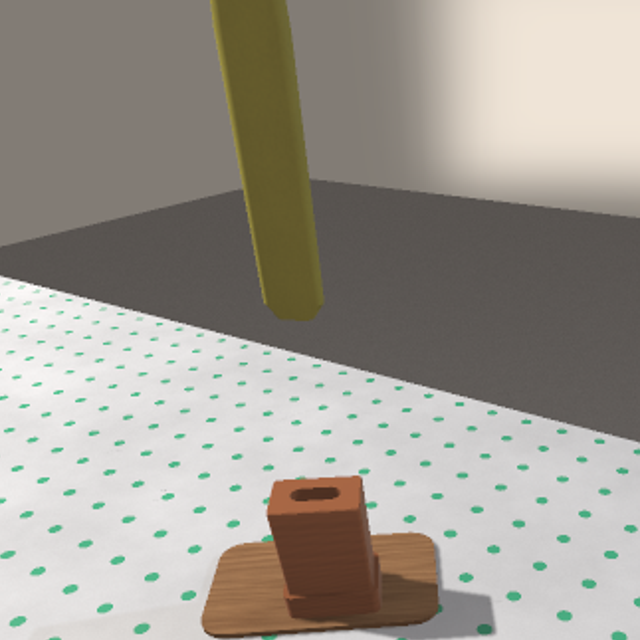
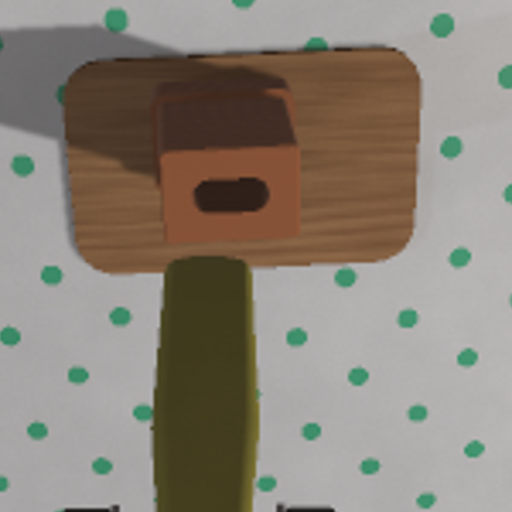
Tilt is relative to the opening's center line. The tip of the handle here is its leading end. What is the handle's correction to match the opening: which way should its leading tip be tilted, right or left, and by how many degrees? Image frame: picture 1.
Right, 2 degrees
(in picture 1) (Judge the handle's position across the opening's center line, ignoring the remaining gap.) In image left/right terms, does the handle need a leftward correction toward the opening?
Yes
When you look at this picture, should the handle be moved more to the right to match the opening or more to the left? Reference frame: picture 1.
left
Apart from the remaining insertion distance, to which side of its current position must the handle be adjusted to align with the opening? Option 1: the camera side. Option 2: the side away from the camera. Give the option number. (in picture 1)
2
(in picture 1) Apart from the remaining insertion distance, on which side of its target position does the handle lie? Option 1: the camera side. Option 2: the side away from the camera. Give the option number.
1
